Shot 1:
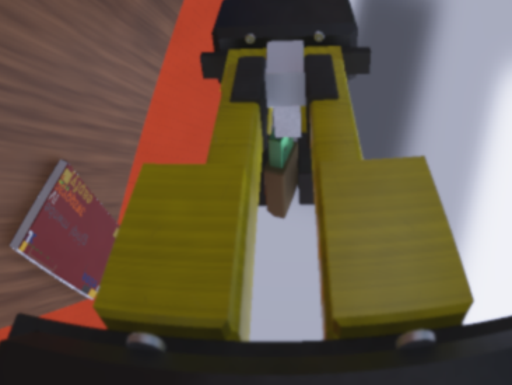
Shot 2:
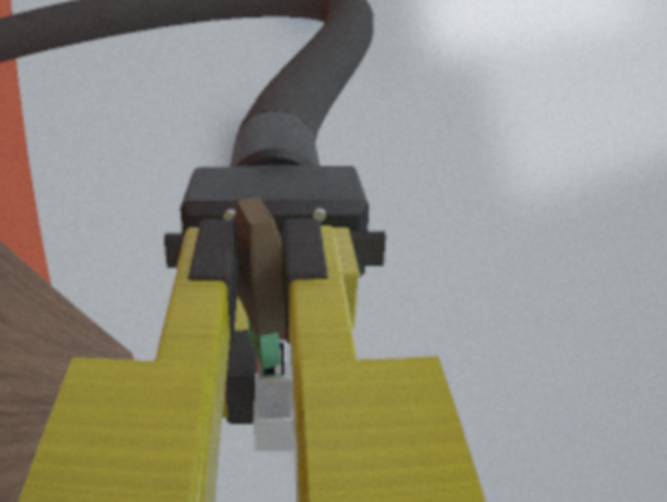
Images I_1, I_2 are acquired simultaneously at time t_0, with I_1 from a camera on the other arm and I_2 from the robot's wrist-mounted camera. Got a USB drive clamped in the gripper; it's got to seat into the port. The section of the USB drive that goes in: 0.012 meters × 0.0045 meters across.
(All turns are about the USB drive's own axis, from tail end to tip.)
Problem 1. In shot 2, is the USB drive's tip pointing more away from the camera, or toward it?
away
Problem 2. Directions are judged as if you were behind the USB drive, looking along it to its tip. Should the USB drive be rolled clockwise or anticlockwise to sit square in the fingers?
clockwise
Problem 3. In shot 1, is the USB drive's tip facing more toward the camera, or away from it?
toward
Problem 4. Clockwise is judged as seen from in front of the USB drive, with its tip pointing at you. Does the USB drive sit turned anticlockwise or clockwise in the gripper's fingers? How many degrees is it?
clockwise, 17.0°
